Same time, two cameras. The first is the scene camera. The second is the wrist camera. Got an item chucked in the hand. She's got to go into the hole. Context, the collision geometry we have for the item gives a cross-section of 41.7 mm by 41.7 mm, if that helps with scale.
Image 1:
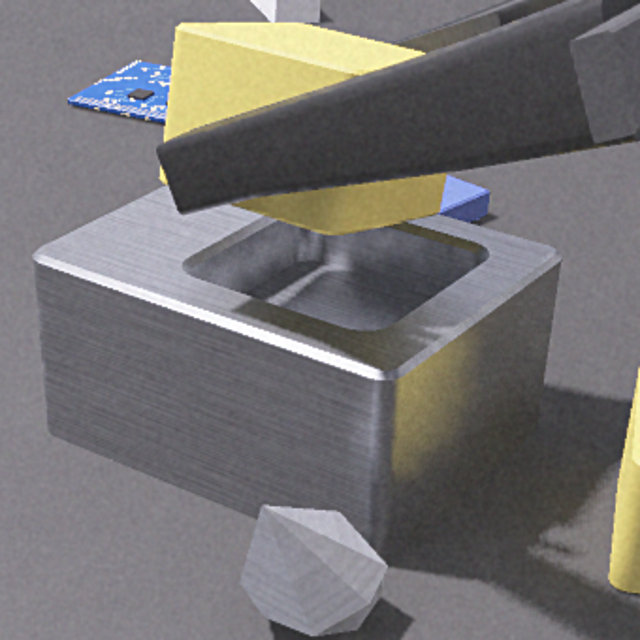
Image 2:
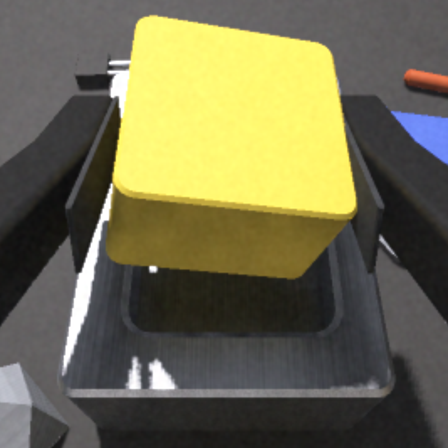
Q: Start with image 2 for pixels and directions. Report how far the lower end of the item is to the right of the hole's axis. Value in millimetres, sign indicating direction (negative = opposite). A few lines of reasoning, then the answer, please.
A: Bottom at (210, 182), hole at (231, 230)
Gap along the axis ≈ 12.6 mm
Pushed straight in, it lands at (211, 209)
Its miss has a component of 19.9 px to the left
Scale that way ≈ 4.18 px/mm
Offset = 19.9 / 4.18 = 4.8 mm
Final answer: -4.8

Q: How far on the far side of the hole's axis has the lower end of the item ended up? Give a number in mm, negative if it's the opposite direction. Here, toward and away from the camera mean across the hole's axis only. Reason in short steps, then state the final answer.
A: Image 2: bottom at (210, 182), hole at (231, 230)
Image 1: bottom at (301, 198), hole at (337, 259)
Let g be the gap along the axis, d the offset away from image 2's camera, and s the offset to the right in image 2
s ≈ -4.8 mm
In image 2 it looks 10.5 mm out along the axis: 0.44 g + 0.9 d + 0.04 s = 10.5
In image 1 it looks 11.0 mm out along the axis: 0.91 g + 0.21 d + 0.35 s = 11.0
Solving: g = 12.6 mm, d = 5.7 mm
Final answer: 5.7

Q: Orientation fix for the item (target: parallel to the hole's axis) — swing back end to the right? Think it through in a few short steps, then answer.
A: Bottom at (210, 182)
20 mm back along its center line: (230, 130)
If it were straight, that would be at (207, 128)
The difference has a component of 22.2 px to the right
At about 5.11 px/mm, that's 22.2 / 5.11 = 4.3 mm
Its back end leans asin(4.3 / 20) = 12° that way, so its bottom points to the left
Final answer: No
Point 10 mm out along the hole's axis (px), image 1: (339, 210)
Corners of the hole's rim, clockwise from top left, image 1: (178, 268), (307, 196), (492, 250), (371, 332)
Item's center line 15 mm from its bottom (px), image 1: (314, 117)
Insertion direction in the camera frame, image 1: [-0.01, 0.77, 0.63]
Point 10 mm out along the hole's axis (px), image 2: (231, 210)
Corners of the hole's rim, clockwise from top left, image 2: (144, 151), (316, 151), (339, 330), (124, 330)
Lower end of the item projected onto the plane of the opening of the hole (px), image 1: (299, 259)
